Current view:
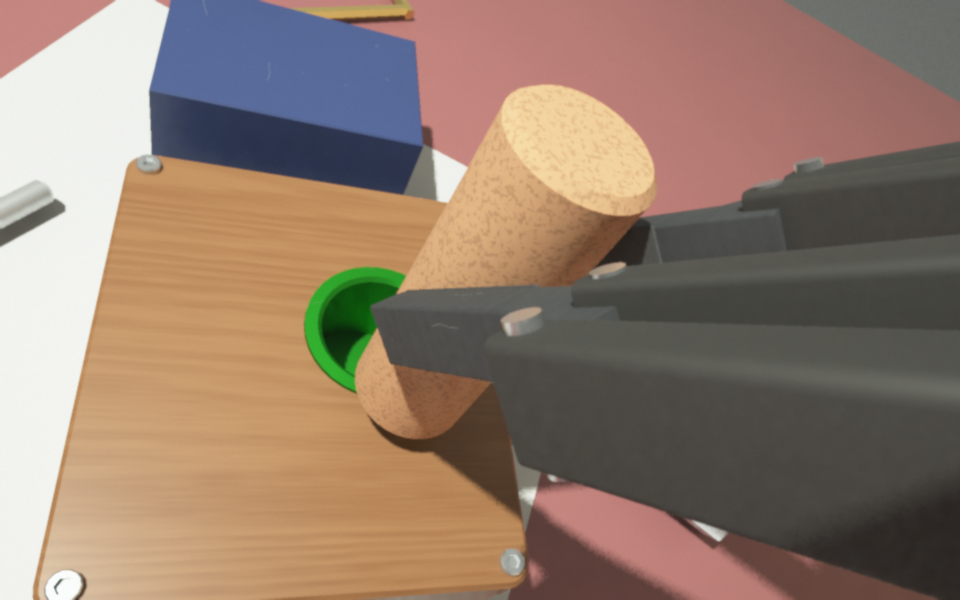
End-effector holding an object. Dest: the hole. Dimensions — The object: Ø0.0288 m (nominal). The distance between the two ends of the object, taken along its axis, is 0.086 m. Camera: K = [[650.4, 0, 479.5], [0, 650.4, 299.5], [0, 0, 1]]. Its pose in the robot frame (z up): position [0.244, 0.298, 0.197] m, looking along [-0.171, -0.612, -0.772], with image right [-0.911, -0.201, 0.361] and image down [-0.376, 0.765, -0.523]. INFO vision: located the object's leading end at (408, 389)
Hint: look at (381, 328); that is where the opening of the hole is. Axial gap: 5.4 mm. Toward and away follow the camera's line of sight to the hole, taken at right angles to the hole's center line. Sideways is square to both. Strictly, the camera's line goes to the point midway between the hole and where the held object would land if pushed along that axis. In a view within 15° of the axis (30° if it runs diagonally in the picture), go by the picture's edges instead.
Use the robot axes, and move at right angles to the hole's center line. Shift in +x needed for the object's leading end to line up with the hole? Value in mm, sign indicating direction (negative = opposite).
12
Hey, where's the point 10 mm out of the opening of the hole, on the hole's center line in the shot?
(390, 309)
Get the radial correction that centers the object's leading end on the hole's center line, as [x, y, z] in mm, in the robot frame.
[11.5, -17.4, 0.0]
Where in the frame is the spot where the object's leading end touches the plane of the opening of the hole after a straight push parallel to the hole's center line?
(402, 397)
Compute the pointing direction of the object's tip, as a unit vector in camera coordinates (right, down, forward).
[-0.41, 0.56, 0.72]
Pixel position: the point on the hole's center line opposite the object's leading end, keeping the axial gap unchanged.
(386, 318)
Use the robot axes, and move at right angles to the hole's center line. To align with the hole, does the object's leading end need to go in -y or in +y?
-y
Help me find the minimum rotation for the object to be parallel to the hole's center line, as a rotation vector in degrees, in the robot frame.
[-4, 2, 0]
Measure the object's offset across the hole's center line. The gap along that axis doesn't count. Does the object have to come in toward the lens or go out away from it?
out
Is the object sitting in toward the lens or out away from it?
in
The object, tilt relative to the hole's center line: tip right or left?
Left
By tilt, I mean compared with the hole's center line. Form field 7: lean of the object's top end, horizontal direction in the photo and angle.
Right, 2°
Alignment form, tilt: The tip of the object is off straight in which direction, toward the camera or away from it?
The tip is off straight by 5° toward the camera.
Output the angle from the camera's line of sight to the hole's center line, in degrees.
33°
